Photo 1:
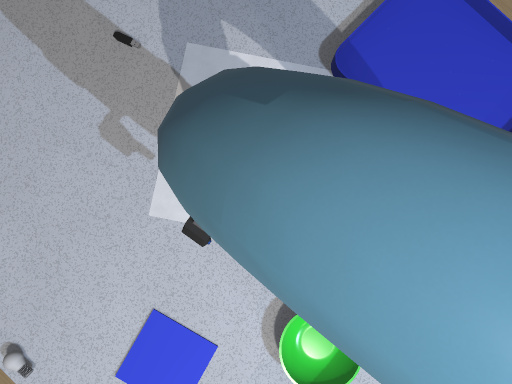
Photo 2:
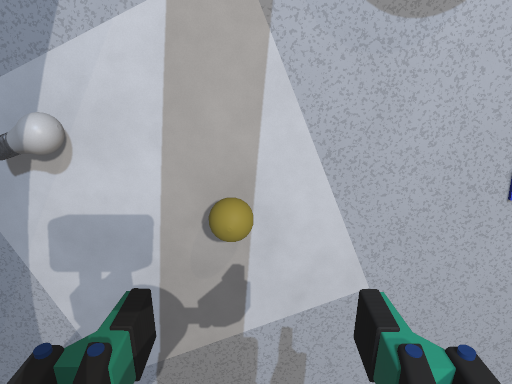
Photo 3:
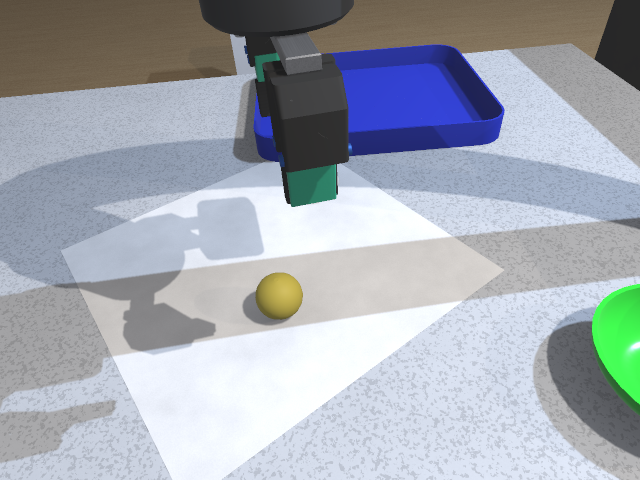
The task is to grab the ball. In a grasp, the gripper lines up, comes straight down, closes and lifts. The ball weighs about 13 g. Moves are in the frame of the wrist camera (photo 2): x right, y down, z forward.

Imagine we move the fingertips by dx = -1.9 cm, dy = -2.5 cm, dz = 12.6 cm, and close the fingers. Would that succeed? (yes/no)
yes

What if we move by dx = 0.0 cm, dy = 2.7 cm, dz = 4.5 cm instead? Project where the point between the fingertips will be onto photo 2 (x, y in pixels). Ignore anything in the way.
[255, 333]

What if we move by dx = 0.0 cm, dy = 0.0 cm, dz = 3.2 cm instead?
[255, 289]

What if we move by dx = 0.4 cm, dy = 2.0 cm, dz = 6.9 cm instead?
[262, 305]

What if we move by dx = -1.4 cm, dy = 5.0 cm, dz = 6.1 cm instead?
[230, 363]

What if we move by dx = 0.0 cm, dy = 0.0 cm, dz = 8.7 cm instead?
[255, 264]

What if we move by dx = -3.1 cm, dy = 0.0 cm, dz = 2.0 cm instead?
[185, 297]

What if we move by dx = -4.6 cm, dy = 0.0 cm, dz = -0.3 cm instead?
[130, 316]

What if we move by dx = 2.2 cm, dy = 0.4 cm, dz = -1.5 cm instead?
[320, 342]
